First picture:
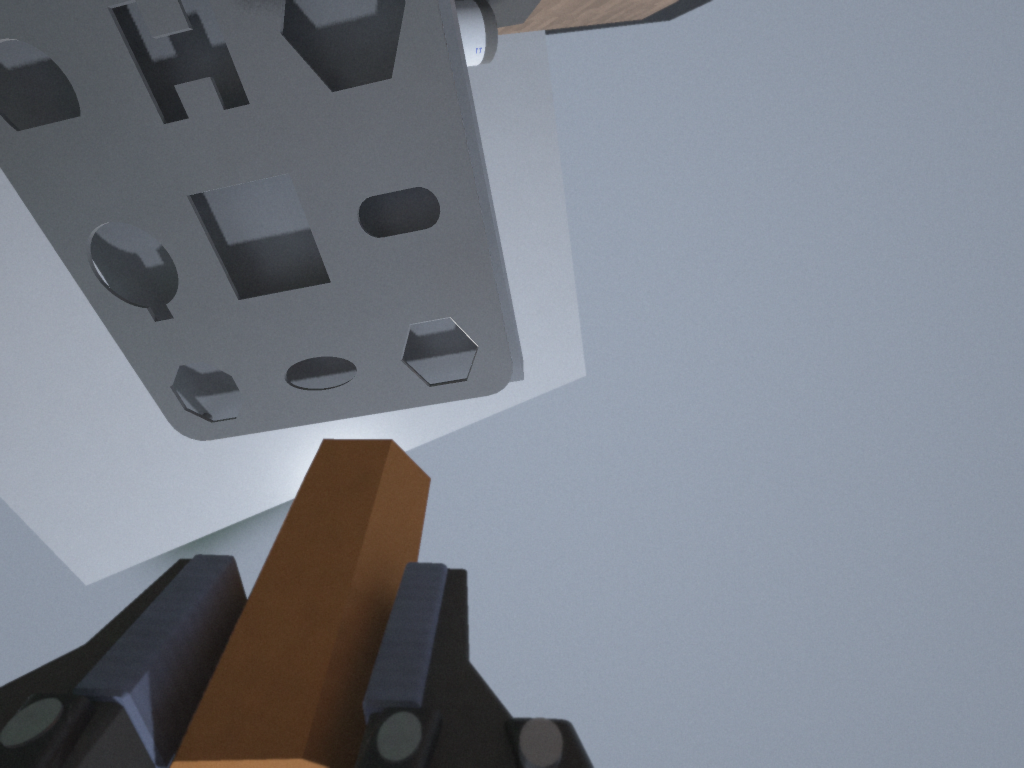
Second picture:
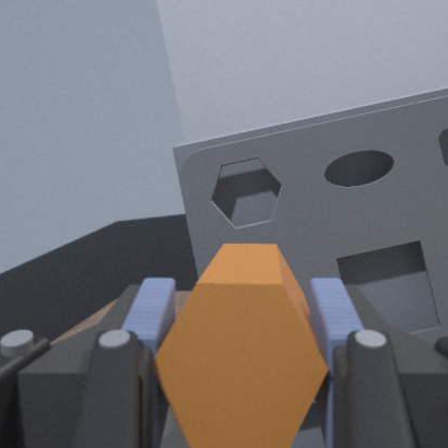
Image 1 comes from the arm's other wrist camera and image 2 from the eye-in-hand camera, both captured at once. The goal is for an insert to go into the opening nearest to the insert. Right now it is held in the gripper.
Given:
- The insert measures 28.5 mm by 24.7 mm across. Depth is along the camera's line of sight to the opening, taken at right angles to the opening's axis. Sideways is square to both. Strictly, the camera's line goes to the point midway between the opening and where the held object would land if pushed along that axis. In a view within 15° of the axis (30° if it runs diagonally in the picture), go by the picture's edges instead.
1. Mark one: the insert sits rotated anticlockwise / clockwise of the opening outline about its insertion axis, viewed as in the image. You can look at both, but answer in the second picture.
clockwise
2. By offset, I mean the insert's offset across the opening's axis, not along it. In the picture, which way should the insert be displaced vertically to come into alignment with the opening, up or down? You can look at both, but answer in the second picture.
Up
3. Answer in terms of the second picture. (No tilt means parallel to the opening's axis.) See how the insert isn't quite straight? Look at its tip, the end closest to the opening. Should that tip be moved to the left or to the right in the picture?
Left
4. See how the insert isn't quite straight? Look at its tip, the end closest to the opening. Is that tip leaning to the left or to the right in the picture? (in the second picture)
Right
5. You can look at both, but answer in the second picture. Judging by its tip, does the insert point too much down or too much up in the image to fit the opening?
down
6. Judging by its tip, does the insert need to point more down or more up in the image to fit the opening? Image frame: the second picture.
up
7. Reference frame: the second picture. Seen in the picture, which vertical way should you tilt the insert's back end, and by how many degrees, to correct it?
Down, 9°
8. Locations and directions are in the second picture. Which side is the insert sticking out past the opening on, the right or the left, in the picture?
right
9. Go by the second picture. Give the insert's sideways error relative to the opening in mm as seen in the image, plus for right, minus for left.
+1.6 mm
